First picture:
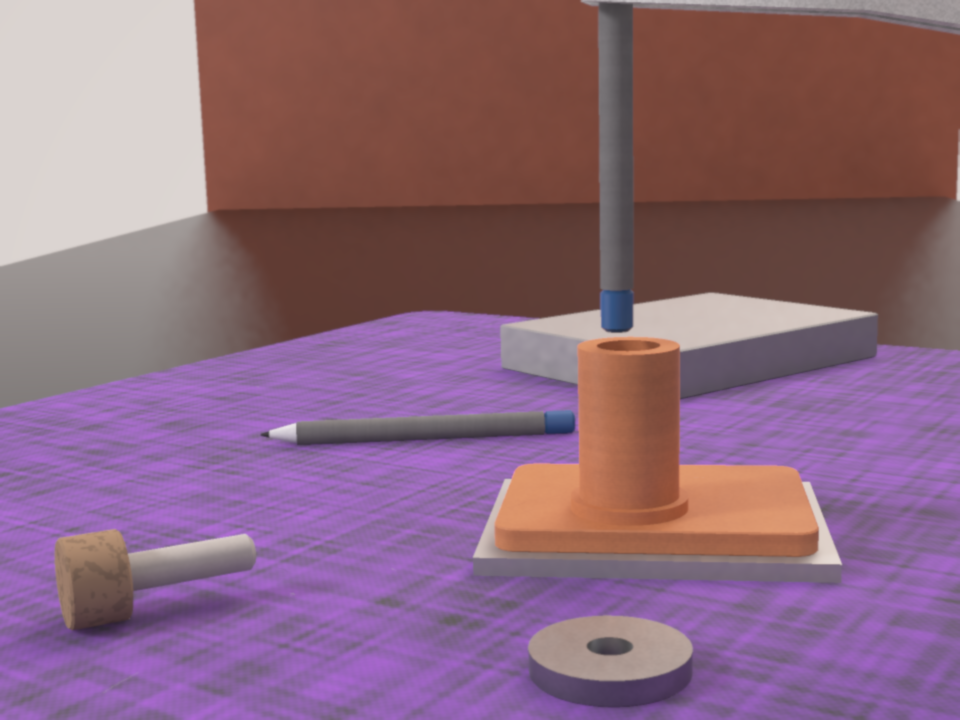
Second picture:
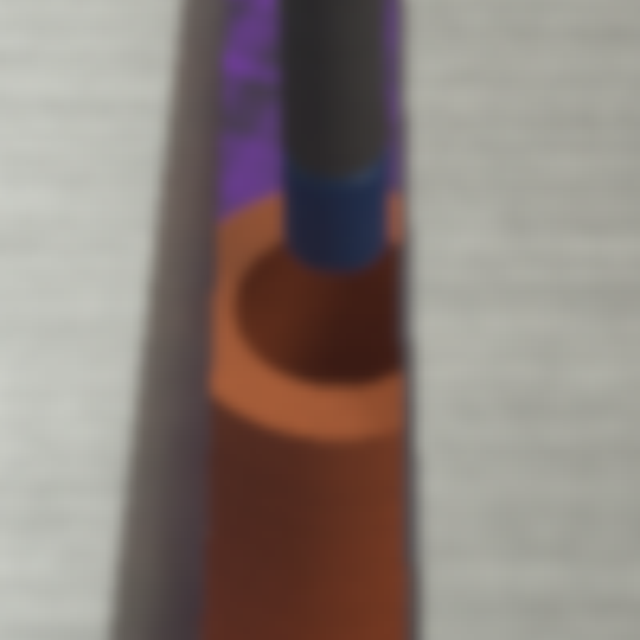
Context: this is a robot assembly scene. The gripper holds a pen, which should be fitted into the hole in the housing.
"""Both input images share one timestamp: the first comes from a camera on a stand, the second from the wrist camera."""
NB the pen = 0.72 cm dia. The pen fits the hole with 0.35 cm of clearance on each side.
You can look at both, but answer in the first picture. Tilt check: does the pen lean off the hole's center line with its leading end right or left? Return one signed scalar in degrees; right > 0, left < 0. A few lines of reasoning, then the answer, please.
Leading end at (617, 331)
50 mm back along its center line: (616, 100)
If it were straight, that would be at (615, 100)
The difference has a component of 0.6 px right
At about 4.7 px/mm, that's 0.6 / 4.7 = 0.1 mm
Its back end leans asin(0.1 / 50) = 0° that way
So: 0

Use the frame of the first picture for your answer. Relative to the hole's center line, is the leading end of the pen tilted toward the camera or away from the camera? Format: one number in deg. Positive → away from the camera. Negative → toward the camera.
0

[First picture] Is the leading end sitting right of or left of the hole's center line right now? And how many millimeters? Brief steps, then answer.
Leading end at (617, 331), hole at (628, 345)
Gap along the axis ≈ 3.2 mm
Pushed straight in, it lands at (617, 345)
Its miss has a component of 11.1 px left
Scale that way ≈ 4.54 px/mm
Offset = 11.1 / 4.54 = 2.4 mm
So: 2.4 mm left
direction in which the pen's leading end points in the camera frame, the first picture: [0.02, 0.98, 0.18]
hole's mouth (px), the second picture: (337, 305)
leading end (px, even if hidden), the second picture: (336, 243)
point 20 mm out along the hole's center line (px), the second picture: (333, 81)
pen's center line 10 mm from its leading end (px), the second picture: (334, 133)
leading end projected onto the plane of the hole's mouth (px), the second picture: (336, 278)

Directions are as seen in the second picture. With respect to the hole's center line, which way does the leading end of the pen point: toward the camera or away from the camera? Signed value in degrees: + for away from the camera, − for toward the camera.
0
